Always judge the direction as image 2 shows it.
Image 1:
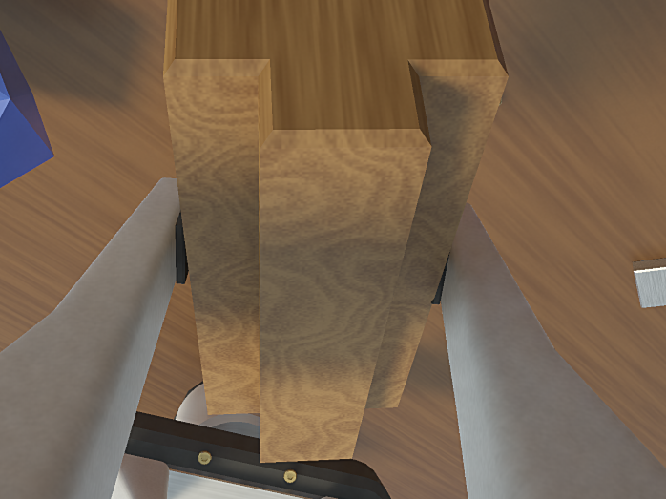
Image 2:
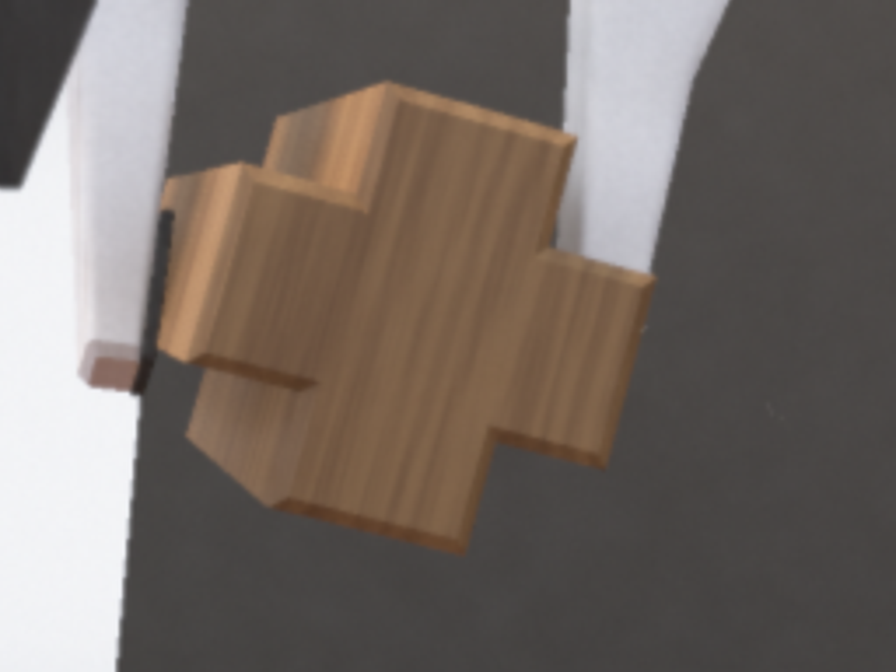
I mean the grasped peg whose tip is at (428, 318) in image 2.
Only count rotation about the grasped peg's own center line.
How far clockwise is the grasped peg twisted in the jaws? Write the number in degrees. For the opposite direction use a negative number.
7
